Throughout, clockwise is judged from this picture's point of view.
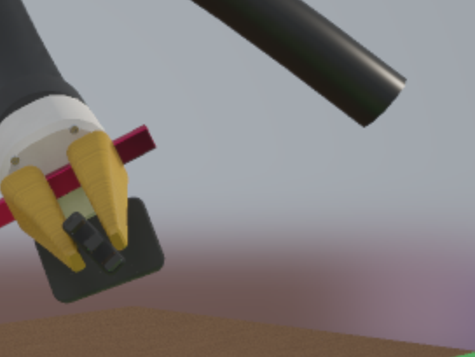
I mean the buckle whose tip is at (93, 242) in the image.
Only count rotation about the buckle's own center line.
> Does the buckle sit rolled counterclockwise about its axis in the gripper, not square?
Yes

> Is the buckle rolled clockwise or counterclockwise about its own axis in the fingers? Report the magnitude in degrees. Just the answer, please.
17 degrees counterclockwise
